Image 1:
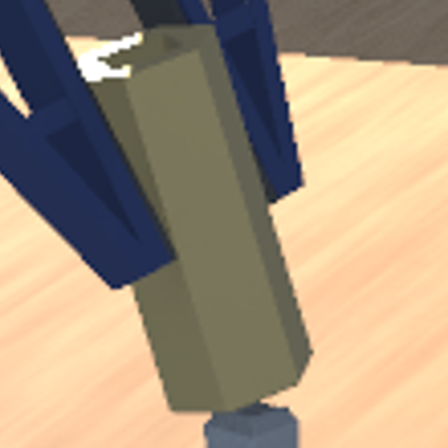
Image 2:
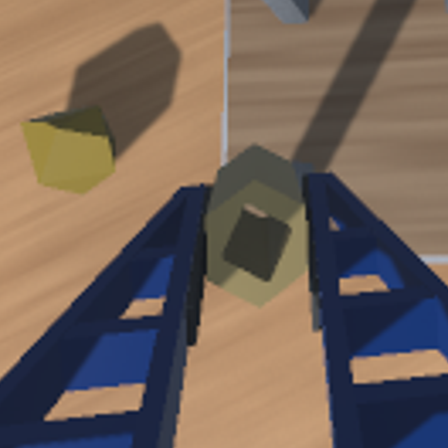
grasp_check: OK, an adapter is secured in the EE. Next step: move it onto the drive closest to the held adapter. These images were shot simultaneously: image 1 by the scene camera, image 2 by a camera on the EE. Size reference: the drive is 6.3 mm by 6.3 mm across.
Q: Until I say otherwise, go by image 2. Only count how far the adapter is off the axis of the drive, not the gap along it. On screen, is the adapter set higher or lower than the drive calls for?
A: lower

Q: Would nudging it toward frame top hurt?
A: No

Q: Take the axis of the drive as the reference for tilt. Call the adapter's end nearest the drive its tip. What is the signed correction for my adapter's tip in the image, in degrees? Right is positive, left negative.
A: 12.4°

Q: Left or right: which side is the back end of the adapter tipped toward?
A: Right

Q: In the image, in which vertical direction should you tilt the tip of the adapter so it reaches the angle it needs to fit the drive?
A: Down

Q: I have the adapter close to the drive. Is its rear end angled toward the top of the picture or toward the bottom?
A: Bottom

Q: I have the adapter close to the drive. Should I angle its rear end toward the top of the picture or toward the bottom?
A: Top

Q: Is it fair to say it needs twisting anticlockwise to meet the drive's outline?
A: Yes

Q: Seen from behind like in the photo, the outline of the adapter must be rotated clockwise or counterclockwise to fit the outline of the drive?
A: counterclockwise
